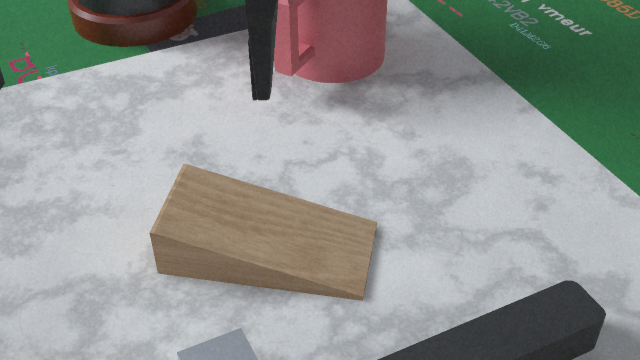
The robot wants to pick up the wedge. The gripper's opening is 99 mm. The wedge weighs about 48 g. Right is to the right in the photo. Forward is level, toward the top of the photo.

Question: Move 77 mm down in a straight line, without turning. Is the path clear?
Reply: Yes
